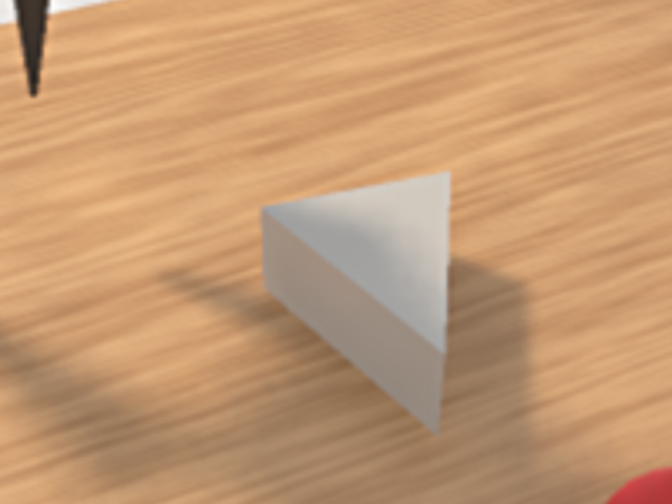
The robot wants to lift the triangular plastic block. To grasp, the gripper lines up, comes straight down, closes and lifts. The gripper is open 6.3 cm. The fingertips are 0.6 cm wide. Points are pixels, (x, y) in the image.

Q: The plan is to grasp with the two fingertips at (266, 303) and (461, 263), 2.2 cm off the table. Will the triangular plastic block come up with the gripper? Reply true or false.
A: true
